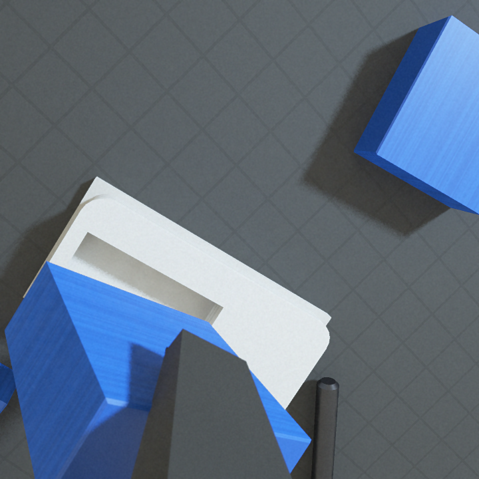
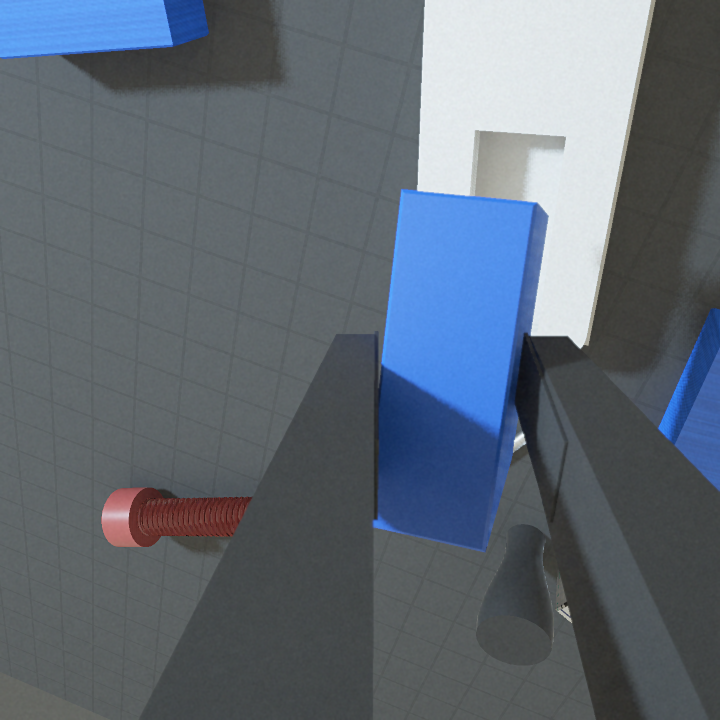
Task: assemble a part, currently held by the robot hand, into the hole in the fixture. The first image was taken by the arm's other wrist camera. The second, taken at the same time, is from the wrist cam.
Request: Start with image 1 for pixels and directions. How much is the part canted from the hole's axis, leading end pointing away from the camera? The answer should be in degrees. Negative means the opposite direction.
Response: -8.8
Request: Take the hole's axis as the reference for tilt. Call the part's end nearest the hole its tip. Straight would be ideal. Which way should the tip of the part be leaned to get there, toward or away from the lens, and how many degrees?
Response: Away from the lens, 8.8°
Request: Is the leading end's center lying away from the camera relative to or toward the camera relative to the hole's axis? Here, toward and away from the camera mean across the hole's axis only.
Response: toward
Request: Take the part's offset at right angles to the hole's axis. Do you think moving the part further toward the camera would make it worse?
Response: Yes
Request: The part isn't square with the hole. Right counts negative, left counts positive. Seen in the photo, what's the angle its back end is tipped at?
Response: -20.8°
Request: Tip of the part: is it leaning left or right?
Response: Left.
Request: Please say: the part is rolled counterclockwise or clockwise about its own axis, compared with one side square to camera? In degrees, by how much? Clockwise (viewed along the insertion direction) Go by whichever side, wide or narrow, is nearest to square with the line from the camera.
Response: 34.6 degrees counterclockwise
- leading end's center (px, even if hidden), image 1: [118, 324]
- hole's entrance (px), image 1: [142, 296]
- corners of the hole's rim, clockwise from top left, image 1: [87, 231], [223, 307], [192, 354], [55, 284]
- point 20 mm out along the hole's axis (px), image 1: [142, 317]
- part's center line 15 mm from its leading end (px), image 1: [135, 354]
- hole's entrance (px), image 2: [507, 241]
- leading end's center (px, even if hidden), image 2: [484, 333]
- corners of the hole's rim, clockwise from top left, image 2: [474, 129], [566, 136], [536, 339], [458, 328]
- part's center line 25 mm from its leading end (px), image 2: [469, 348]
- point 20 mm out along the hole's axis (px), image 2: [498, 273]
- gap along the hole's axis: 36.2 mm
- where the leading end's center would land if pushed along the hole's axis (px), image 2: [502, 268]
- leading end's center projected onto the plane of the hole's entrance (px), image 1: [124, 285]
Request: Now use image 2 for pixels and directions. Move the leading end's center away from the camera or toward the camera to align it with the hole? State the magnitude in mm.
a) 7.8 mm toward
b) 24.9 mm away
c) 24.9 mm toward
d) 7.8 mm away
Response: a
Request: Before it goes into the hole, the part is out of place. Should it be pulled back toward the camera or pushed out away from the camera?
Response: Pulled back
